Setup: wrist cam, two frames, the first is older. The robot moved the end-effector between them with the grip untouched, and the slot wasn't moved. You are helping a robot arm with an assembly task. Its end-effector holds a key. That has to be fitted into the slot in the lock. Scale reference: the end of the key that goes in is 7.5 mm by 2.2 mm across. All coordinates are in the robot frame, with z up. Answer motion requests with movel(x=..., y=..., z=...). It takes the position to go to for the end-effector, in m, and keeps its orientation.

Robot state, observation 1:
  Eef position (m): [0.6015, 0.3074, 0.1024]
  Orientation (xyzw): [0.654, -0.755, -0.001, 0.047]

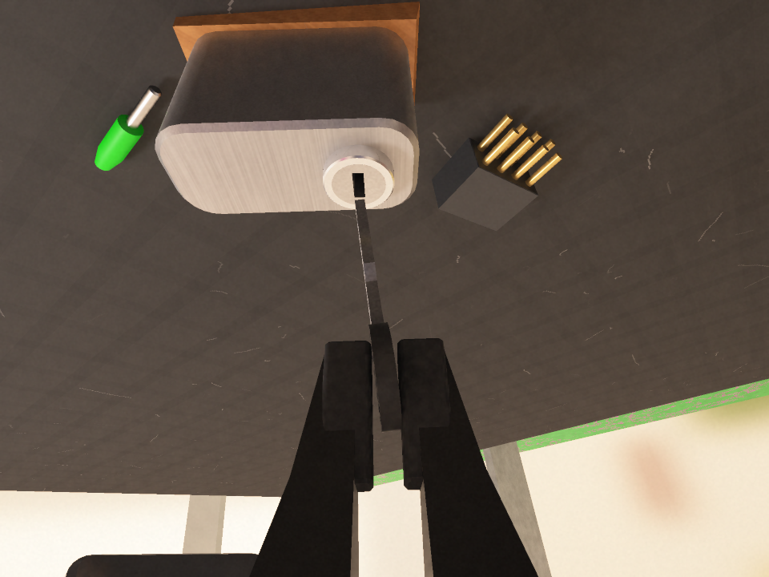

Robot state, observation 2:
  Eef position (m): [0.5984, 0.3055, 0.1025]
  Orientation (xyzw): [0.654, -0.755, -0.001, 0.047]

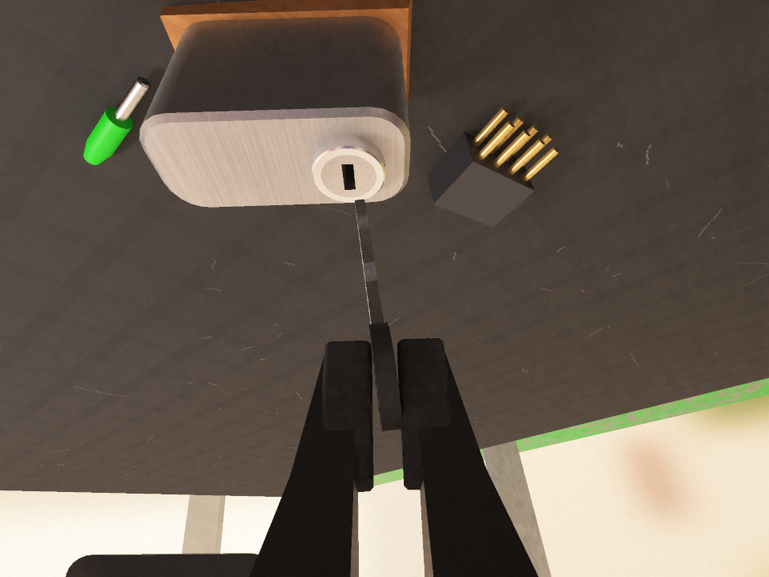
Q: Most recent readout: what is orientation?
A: [0.654, -0.755, -0.001, 0.047]
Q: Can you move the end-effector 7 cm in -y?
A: movel(x=0.5984, y=0.2355, z=0.1025)
